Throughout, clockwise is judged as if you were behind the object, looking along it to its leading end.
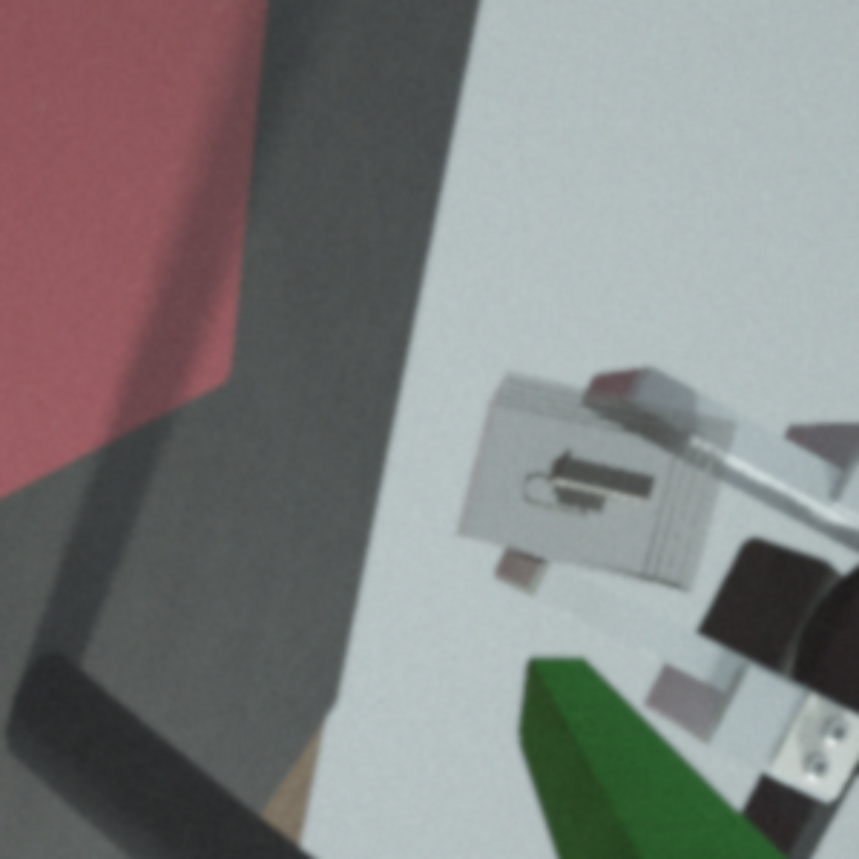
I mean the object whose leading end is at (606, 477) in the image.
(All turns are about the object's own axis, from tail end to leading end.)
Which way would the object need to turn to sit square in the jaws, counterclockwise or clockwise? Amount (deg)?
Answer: Counterclockwise, 12°
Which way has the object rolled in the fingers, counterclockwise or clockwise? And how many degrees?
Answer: Clockwise, 12°
